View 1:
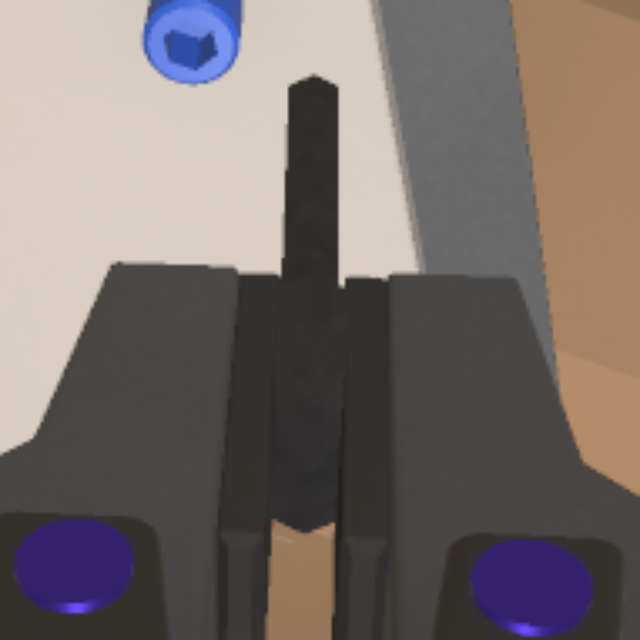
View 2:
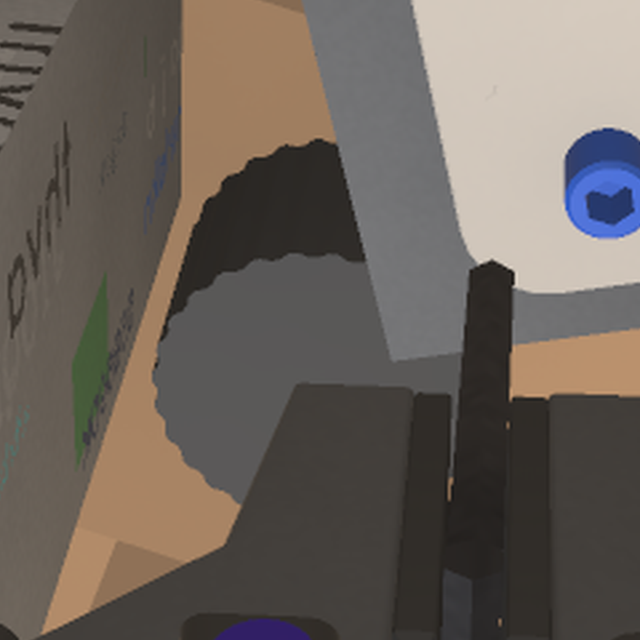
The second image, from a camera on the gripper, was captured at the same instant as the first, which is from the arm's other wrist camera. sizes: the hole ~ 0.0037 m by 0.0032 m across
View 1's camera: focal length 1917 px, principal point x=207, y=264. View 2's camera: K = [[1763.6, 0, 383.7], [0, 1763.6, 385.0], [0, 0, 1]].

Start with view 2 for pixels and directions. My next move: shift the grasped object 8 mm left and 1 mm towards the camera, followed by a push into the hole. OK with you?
Not yet. That move goes the wrong way. Swing the grasped object's back end 3° away from the camera, pivoting on its tip. Twist it 12° counterclockwise, as seen from its back end. Move the grasped object 8 mm right and 1 mm towards the camera. Then push it straight in.
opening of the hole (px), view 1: x=190, y=45
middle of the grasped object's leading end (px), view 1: x=313, y=96
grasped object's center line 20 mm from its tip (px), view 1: x=309, y=316
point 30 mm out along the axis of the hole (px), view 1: x=146, y=337
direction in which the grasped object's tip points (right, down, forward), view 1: [0.05, -0.63, 0.77]
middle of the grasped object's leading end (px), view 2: x=491, y=280
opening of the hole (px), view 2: x=609, y=203
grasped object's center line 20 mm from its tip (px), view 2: x=480, y=453
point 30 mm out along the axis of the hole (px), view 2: x=629, y=477
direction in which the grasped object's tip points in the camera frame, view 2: [0.08, -0.54, 0.84]
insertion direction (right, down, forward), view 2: [0.07, -0.59, 0.81]
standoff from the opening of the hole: 8 mm
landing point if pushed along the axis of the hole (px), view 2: x=493, y=217
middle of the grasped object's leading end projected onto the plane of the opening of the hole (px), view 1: x=316, y=29

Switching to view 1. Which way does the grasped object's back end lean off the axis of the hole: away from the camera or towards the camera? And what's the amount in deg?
3° away

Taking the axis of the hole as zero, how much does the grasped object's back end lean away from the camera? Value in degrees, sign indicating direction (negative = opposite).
3
